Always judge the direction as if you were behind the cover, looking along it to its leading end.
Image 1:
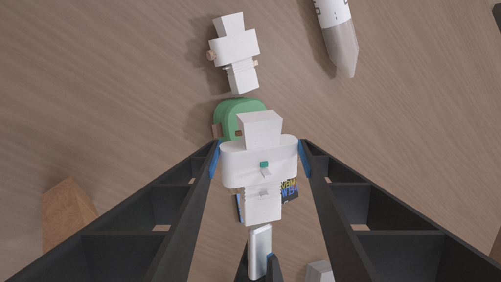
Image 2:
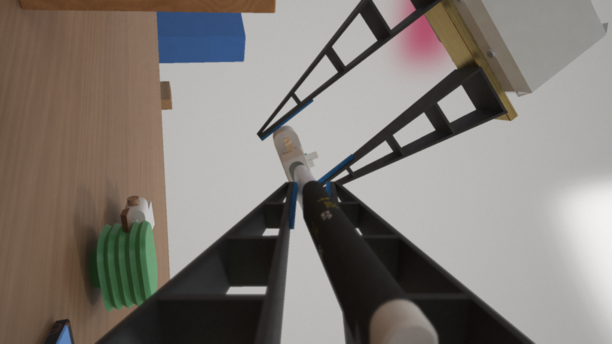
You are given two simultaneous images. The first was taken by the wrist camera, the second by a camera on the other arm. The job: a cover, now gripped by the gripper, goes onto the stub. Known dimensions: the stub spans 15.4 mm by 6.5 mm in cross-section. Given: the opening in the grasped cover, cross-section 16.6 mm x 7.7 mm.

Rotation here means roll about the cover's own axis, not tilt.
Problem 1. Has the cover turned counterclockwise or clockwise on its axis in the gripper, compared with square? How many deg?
17 degrees counterclockwise
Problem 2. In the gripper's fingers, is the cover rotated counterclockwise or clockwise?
counterclockwise
